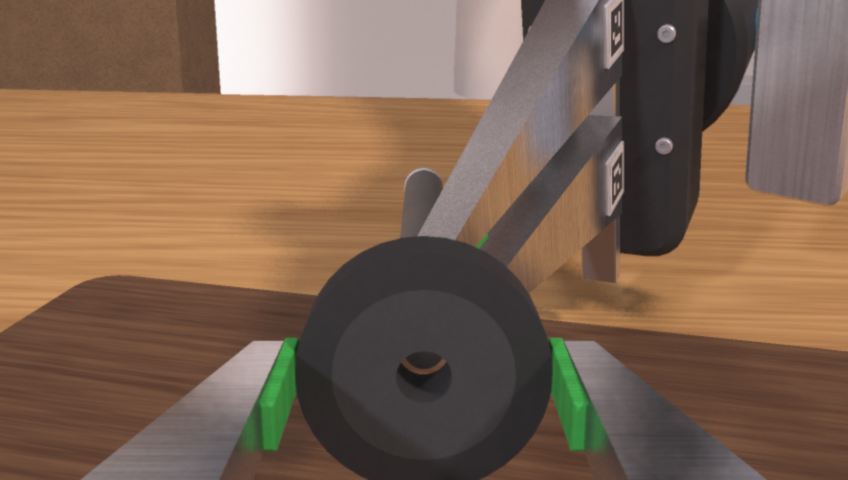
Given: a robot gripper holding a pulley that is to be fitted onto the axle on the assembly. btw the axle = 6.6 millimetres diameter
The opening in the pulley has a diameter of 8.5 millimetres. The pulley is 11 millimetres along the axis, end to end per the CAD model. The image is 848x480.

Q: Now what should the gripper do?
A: It's lined up and straight, so guide it straight on.
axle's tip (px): (423, 350)
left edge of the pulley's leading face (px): (304, 350)
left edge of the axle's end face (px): (403, 350)
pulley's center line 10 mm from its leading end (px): (423, 375)
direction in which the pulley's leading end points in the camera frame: [0.00, -0.26, 0.96]
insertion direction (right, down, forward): [0.00, -0.26, 0.97]
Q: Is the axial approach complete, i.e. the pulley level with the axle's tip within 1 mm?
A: yes
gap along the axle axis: 0.2 mm
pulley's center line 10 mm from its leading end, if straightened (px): (423, 375)
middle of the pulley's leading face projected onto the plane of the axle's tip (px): (423, 349)
